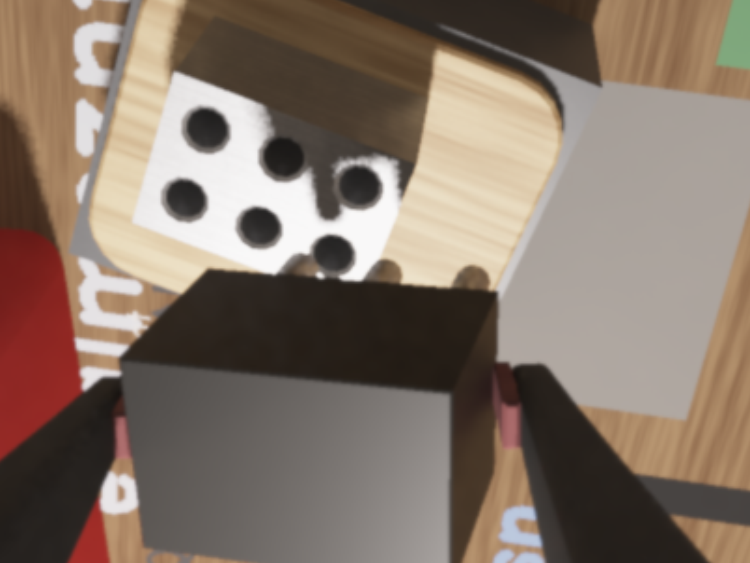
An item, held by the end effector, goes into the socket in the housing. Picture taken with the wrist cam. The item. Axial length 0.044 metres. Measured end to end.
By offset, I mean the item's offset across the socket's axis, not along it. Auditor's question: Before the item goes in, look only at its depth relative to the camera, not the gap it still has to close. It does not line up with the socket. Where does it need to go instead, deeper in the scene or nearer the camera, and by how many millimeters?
Nearer the camera, 2.3 mm

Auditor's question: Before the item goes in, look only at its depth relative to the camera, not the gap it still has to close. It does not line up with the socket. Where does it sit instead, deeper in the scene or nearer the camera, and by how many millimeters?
Deeper in the scene, 2.3 mm

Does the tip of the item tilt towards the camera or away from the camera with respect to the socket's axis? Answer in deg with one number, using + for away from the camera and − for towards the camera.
+1

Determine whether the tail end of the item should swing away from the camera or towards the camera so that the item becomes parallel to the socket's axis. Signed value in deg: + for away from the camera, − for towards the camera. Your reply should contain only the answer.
+1

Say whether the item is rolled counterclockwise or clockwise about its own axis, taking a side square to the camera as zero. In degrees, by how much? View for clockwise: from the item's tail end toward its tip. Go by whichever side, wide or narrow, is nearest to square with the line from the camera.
30° counterclockwise

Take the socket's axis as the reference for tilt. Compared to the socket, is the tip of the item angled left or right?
Right.

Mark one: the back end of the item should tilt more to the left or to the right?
right

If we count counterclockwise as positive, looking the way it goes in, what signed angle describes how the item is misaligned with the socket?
22°

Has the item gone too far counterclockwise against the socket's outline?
Yes

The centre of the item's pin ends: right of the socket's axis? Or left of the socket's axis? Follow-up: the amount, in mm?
21.0 mm right

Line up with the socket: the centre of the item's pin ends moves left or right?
left

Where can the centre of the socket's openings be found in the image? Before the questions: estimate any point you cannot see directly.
[270, 194]

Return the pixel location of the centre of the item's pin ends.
[386, 314]

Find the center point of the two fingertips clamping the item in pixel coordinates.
[322, 387]

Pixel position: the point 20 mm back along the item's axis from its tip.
[346, 378]

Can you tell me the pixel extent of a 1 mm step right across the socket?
6.7

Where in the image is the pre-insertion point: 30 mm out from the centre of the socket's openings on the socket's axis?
[232, 285]

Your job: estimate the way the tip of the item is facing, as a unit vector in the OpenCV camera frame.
[0.28, -0.46, 0.84]

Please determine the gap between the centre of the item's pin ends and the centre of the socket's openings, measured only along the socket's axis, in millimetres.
21.2

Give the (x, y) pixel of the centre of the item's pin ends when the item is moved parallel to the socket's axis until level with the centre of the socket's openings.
[399, 248]
